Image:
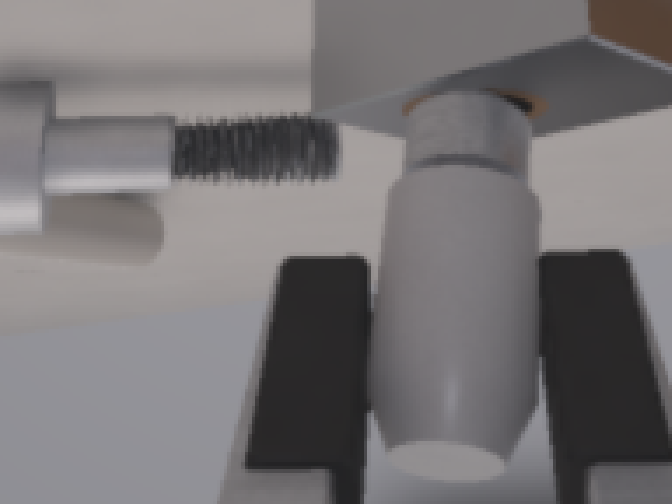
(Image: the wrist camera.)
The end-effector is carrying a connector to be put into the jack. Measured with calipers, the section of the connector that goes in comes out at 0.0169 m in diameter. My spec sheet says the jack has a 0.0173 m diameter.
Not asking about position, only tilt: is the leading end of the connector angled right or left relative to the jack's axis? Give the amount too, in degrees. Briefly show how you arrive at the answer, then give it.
Leading end at x=470, y=111
30 mm back along its center line: x=455, y=329
If it were straight, that would be at x=479, y=348
The difference has a component of 22.4 px left
At about 8.19 px/mm, that's 22.4 / 8.19 = 2.7 mm
Its rear end leans asin(2.7 / 30) = 5° that way, so its leading end points right
Answer: right, 5 degrees
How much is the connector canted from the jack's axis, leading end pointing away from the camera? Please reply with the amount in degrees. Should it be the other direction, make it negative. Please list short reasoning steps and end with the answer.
If it were straight, the connector would be seen about 75° from end-on
It's seen about 58° from end-on
Its rear end leans 75 - 58 = 17° toward the camera, so its leading end points away from the camera
Answer: +17
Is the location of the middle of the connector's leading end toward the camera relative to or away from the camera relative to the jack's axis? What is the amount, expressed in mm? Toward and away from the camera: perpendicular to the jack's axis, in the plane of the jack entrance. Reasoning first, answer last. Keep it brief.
Leading end at x=470, y=111, jack at x=475, y=109
Gap along the axis ≈ 3.0 mm
Pushed straight in, it lands at x=469, y=90
Its miss has a component of 19.0 px toward the camera
Scale that way ≈ 1.93 px/mm
Offset = 19.0 / 1.93 = 9.8 mm
Answer: toward, 9.8 mm
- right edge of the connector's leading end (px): x=513, y=113
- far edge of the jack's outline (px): x=475, y=124
